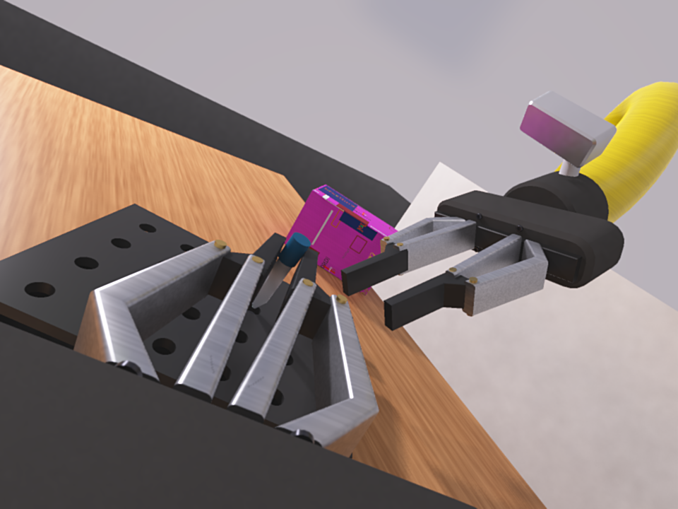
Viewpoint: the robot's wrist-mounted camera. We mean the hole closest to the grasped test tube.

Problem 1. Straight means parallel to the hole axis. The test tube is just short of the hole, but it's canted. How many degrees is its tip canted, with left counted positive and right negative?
+4.7°
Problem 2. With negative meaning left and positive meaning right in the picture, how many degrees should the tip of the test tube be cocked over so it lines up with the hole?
4.7°
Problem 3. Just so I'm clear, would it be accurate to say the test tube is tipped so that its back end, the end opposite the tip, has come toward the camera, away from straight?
Yes
